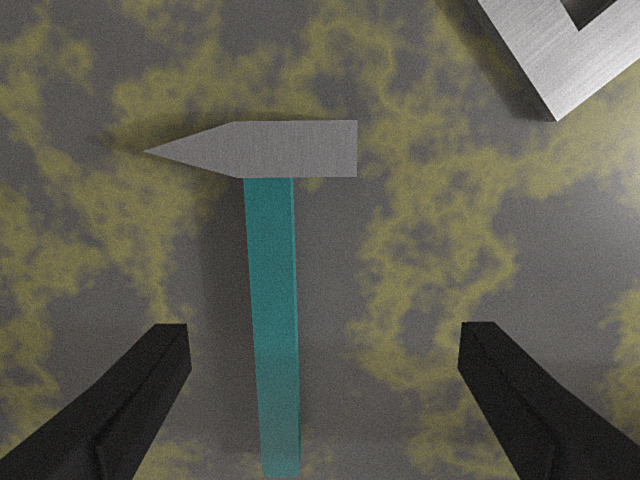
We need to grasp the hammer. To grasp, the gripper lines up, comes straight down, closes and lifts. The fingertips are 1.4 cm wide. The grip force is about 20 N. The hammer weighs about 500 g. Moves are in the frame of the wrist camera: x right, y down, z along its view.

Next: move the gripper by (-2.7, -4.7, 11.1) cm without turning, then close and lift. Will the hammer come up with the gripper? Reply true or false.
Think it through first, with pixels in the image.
Open fingertips: (208, 207) and (338, 206)
Their height above the table: 0.6 cm
Way in: clear.
The fingers overlap it by 1.4 cm from their tips.
Width at the pads: 2.3 cm
Once gripped, the pads press on it head-on.
Weight: about 500 g
Center of mass: (274, 172), 2.0 cm horizontally from the middle of where it's gripped
The pads can hold that.
Answer: true

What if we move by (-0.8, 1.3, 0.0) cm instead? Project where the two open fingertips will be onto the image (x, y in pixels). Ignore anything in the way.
(160, 393) and (429, 392)

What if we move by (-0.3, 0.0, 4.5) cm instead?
(222, 314) and (410, 313)
